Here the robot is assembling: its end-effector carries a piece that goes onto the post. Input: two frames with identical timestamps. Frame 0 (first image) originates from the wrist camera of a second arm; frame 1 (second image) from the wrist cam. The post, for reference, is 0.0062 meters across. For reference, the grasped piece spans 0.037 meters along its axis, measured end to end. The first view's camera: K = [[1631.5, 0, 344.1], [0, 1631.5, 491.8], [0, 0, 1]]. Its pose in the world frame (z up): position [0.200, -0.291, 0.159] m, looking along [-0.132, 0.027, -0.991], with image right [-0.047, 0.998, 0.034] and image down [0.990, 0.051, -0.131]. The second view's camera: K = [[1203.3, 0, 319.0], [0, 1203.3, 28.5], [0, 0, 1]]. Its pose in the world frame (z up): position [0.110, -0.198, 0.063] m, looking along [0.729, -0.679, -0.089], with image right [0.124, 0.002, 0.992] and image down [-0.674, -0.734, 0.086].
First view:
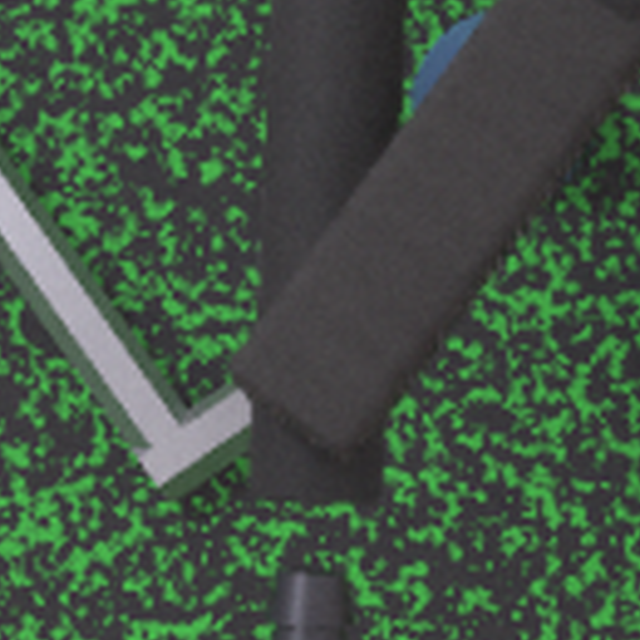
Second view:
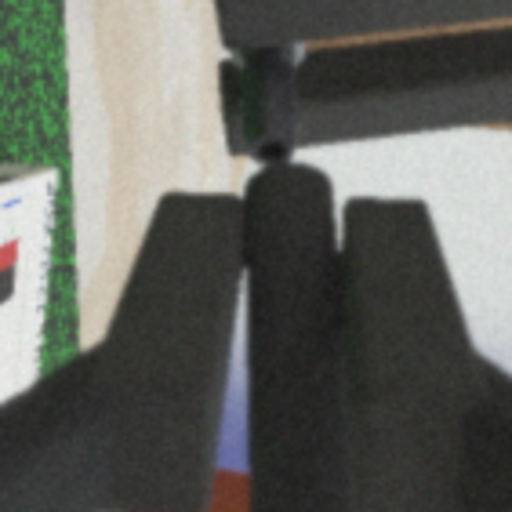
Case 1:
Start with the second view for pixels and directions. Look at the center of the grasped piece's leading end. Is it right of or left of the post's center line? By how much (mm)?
1.5 mm right
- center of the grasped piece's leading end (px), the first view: x=314, y=500
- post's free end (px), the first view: x=312, y=571
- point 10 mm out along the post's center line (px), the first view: x=319, y=424
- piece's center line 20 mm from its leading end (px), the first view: x=329, y=199
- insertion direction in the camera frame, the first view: [-0.05, 1.00, 0.05]
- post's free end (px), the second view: x=271, y=151
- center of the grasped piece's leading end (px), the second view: x=288, y=189
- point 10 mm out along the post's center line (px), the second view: x=275, y=230
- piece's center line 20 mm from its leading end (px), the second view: x=298, y=368
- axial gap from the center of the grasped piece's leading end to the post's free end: 4.9 mm
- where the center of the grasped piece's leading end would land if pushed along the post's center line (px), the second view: x=286, y=151
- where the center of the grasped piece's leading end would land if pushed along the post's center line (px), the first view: x=310, y=573
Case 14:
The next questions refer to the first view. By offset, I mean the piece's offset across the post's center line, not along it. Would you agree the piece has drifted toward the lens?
Yes
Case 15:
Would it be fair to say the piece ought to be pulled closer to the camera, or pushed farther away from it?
pushed
